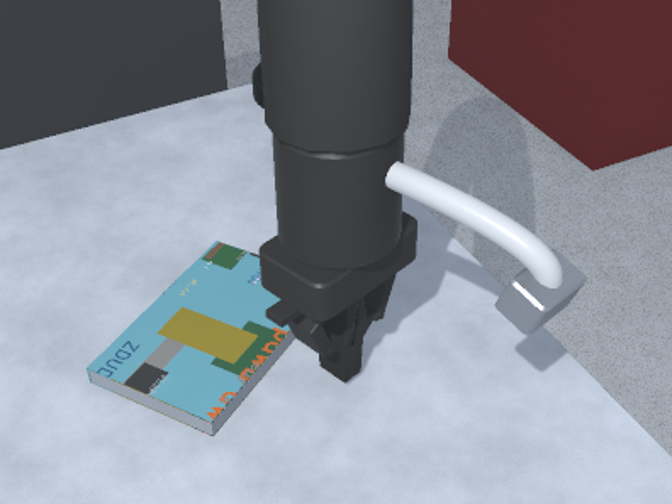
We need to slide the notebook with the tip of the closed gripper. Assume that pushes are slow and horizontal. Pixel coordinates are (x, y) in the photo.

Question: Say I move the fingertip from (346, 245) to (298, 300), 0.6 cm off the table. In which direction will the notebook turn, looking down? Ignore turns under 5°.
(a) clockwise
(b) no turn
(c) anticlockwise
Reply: a
